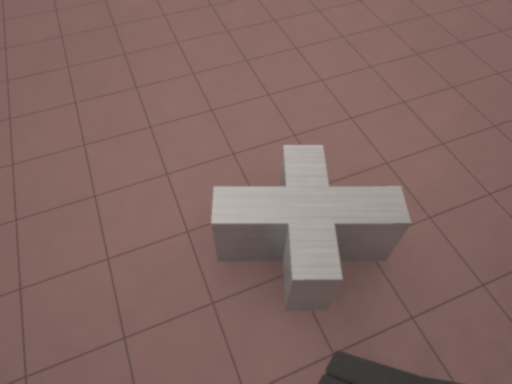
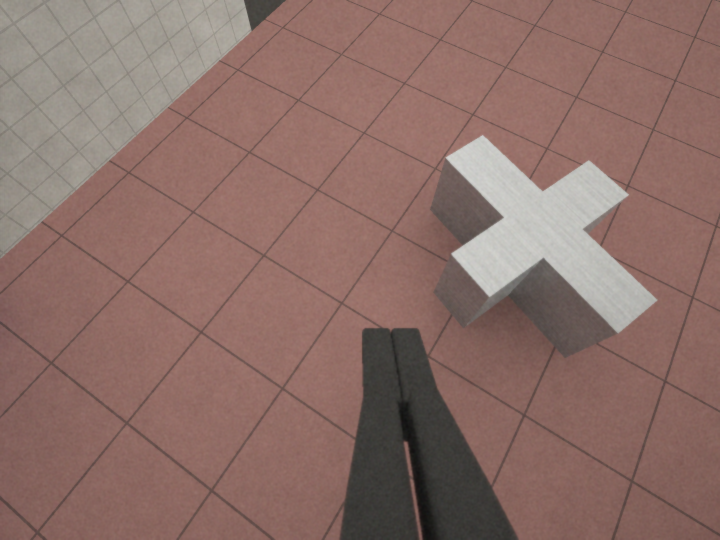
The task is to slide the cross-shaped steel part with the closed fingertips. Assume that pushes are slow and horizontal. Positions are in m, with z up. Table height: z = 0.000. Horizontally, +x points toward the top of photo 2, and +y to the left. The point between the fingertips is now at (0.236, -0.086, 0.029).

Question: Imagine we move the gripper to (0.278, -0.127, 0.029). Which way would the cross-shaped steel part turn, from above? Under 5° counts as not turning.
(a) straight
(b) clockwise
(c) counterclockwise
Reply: b

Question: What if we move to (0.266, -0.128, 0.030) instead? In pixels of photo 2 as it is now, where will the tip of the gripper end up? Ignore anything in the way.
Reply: (514, 256)
